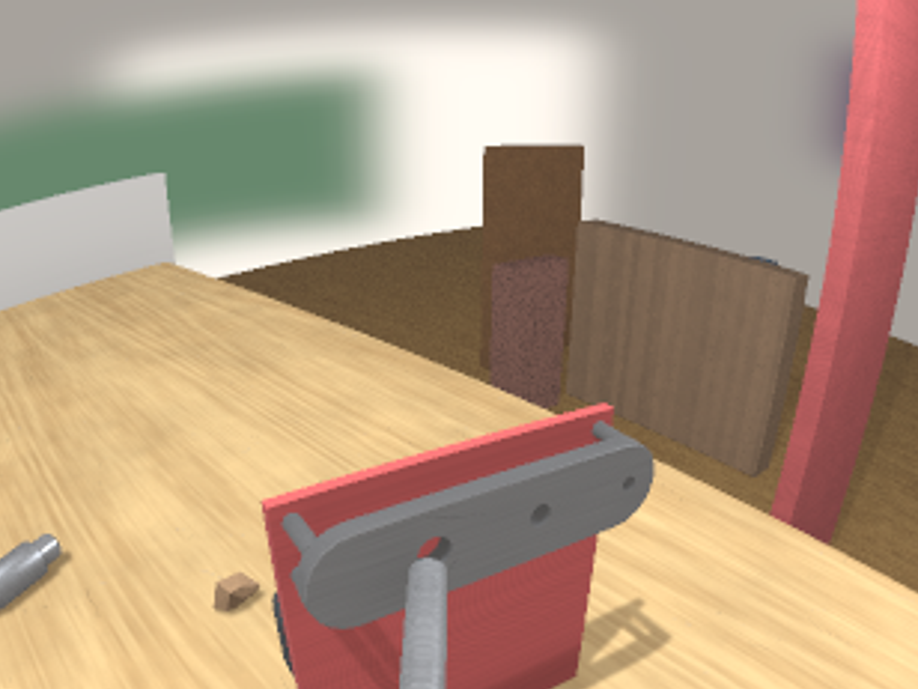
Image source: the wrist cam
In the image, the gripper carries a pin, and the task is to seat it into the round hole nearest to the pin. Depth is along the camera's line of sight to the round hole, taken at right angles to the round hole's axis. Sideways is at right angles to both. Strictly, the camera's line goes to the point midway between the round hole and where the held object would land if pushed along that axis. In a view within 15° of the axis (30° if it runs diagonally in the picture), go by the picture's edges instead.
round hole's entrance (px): [434, 553]
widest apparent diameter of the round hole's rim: 39 px
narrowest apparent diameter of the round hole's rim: 27 px
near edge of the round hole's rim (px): [425, 543]
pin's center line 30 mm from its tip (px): [423, 661]
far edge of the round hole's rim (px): [443, 563]
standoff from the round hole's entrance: 3.2 mm
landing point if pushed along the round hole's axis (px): [421, 563]
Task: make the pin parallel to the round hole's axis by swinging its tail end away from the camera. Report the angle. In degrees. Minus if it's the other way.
18.9
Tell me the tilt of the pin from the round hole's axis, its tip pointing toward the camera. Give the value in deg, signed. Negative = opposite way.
-18.9
